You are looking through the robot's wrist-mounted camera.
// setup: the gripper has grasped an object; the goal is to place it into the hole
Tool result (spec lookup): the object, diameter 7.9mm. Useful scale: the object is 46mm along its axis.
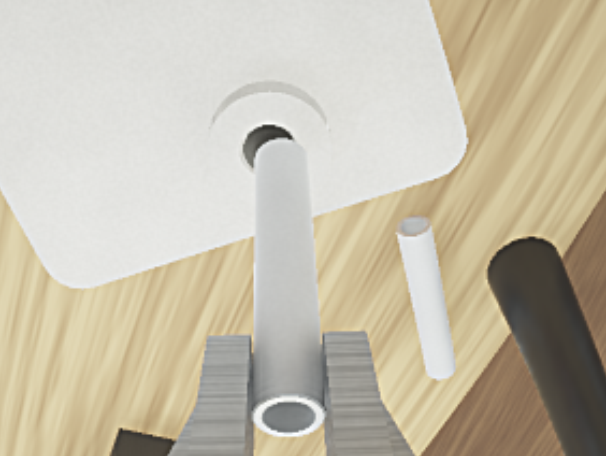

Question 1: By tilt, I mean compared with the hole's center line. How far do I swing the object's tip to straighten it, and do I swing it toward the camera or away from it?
12°, away from the camera
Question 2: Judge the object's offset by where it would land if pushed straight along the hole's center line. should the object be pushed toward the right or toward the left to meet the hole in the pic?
toward the left
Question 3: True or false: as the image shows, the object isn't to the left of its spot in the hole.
True
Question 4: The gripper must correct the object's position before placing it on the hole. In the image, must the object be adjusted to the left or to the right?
To the left
